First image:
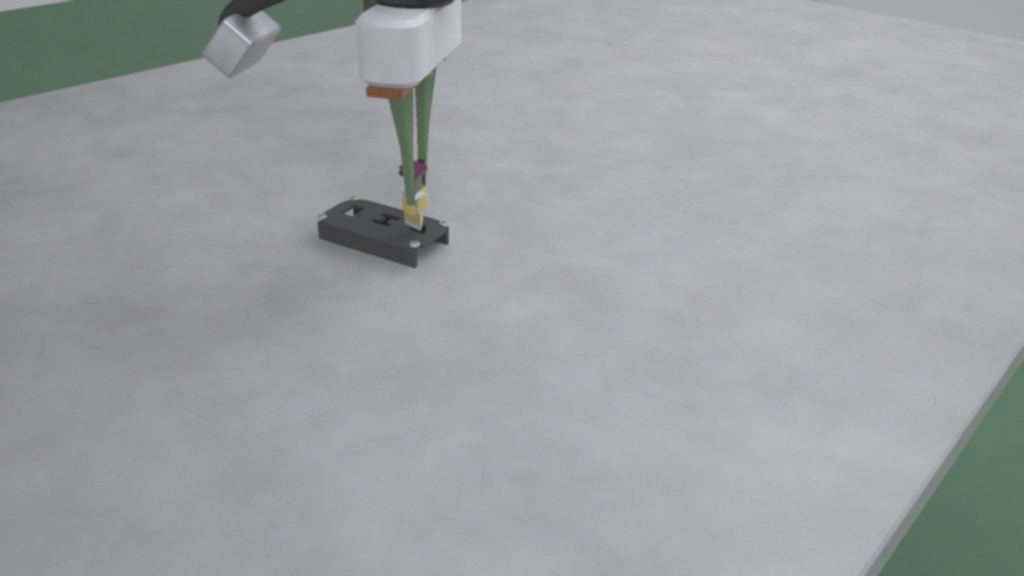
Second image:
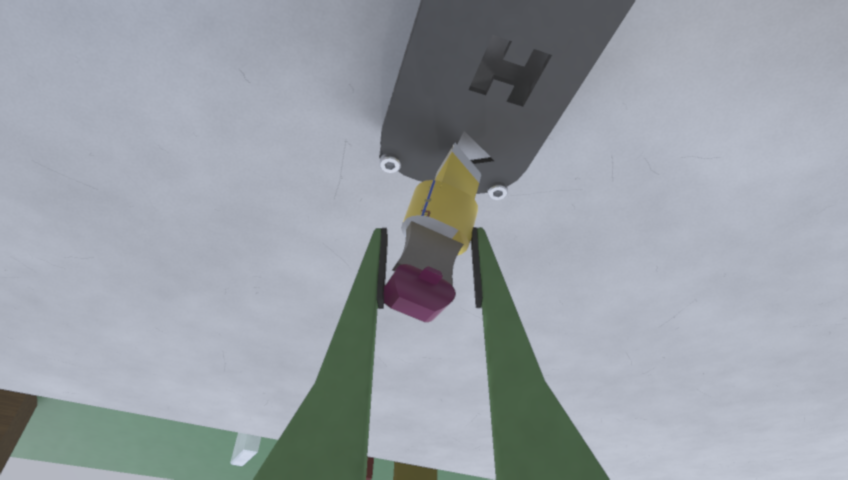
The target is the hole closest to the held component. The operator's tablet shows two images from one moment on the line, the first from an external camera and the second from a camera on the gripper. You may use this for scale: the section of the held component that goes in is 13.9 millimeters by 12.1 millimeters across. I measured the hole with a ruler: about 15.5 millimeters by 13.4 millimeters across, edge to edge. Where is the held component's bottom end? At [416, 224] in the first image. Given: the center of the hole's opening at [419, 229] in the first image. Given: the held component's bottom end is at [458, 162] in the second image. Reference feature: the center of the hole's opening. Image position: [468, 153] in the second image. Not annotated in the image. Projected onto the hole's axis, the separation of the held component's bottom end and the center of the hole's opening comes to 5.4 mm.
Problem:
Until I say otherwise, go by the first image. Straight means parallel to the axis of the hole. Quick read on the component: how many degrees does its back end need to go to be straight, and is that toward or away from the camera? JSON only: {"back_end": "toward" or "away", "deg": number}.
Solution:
{"back_end": "away", "deg": 13}
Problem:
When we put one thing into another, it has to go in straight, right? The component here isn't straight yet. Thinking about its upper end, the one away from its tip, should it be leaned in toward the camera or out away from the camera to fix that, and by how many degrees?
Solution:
Out away from the camera, 13 degrees.
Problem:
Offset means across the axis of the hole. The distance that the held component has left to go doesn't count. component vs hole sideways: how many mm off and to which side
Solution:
2.2 mm, left
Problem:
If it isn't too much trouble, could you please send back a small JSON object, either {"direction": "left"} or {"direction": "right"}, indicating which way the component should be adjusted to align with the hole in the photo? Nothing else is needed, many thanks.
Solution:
{"direction": "right"}
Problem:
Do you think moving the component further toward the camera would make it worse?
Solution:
Yes
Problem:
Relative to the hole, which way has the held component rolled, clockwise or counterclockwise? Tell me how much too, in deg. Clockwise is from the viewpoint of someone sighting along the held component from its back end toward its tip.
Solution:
4° clockwise
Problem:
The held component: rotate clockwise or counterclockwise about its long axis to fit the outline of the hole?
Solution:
counterclockwise
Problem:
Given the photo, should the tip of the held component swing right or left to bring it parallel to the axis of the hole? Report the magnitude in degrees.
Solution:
1° left
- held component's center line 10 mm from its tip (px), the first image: [415, 213]
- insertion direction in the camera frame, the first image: [-0.03, 0.85, 0.52]
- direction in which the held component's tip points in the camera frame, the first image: [-0.04, 0.71, 0.70]
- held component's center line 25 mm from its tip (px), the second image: [438, 225]
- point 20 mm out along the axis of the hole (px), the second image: [470, 200]
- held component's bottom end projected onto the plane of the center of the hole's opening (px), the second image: [457, 150]
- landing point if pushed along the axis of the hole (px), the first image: [416, 231]
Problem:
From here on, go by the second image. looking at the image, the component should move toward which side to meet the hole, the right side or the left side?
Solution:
the right side
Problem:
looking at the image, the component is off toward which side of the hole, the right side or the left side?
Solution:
the left side
